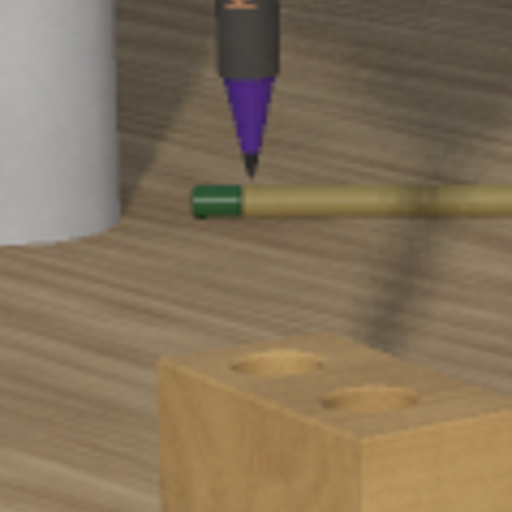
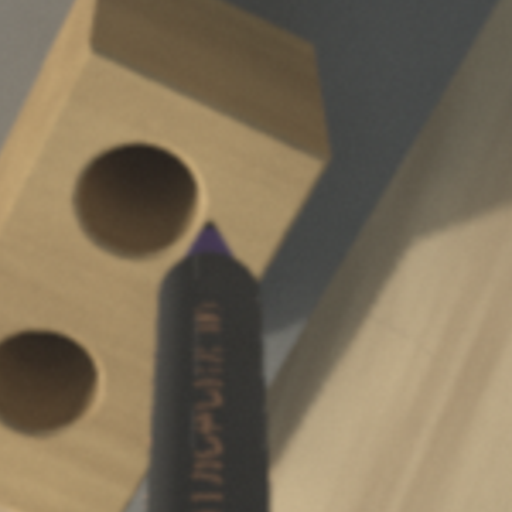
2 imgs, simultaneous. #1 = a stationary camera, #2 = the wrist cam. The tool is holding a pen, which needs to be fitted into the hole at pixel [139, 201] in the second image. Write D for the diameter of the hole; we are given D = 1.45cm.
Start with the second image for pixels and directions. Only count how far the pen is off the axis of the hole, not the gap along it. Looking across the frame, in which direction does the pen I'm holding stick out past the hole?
To the right.
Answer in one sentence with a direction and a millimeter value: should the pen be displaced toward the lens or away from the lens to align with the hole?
It should be displaced 10 mm away from the lens.
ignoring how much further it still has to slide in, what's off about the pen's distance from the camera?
it's too close
